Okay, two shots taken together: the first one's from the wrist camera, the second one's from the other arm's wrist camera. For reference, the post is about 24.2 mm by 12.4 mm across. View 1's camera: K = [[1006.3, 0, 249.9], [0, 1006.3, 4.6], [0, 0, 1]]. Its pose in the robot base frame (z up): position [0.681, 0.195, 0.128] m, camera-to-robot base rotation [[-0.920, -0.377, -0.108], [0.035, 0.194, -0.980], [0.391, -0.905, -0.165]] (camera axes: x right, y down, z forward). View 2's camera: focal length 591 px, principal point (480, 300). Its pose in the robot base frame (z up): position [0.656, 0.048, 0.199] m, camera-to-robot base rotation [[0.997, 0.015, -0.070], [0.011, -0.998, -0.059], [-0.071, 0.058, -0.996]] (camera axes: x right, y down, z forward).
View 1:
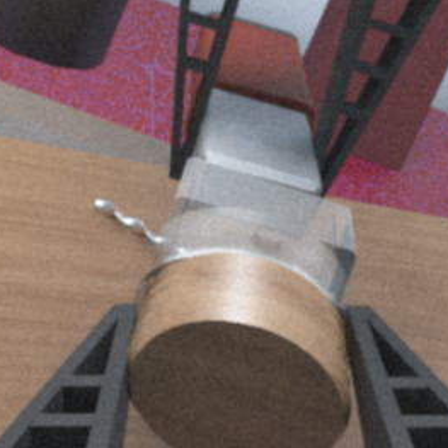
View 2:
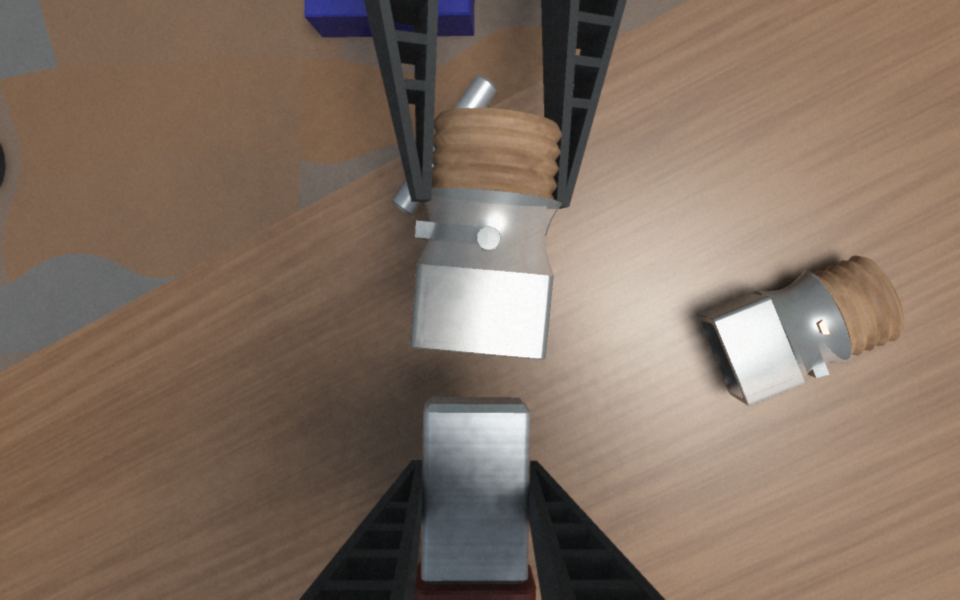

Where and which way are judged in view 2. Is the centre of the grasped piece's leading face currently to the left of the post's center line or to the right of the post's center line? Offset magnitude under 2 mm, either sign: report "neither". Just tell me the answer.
neither

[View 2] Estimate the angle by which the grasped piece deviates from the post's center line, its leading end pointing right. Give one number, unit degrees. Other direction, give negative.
-4

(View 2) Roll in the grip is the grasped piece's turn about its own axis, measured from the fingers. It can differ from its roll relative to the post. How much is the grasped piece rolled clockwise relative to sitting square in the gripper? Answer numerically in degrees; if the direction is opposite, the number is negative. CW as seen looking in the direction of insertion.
17

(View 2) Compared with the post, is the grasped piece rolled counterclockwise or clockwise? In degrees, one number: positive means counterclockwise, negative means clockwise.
-1

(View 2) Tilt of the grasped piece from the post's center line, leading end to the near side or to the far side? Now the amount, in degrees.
Far side, 1°
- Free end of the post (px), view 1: (253, 199)
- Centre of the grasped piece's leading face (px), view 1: (255, 227)
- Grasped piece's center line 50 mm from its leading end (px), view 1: (237, 387)
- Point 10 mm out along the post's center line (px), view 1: (254, 222)
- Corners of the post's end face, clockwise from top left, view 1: (206, 161), (314, 191), (299, 235), (192, 206)
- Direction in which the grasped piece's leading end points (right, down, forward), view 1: [0.05, -0.19, 0.98]
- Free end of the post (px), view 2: (476, 400)
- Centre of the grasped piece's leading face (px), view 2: (477, 349)
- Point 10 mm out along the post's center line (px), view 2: (477, 357)
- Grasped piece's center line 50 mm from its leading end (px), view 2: (497, 132)
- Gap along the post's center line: 12.0 mm
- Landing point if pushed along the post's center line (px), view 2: (476, 400)
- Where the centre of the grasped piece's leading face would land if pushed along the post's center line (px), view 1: (253, 198)
